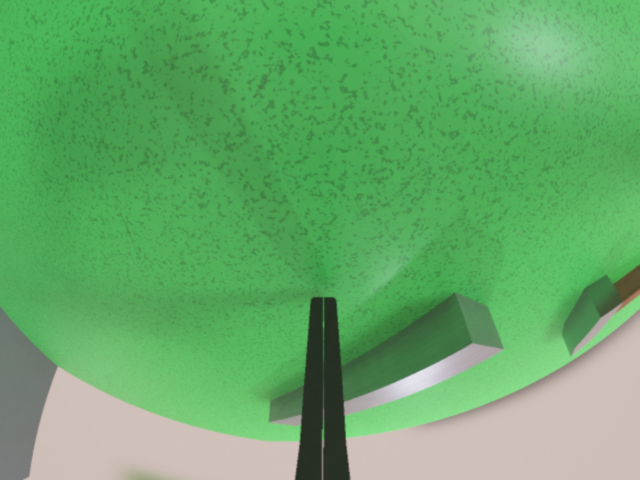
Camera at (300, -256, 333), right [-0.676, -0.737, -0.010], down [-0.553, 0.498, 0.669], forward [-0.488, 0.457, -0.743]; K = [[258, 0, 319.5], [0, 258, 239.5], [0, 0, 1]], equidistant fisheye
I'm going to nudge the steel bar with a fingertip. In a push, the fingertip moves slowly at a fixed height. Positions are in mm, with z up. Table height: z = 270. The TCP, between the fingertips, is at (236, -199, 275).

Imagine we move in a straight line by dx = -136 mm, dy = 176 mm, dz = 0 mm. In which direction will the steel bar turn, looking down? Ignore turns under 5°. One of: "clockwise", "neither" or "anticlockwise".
anticlockwise

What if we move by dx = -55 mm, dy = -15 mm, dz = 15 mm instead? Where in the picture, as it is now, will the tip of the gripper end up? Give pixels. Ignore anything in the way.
(421, 357)
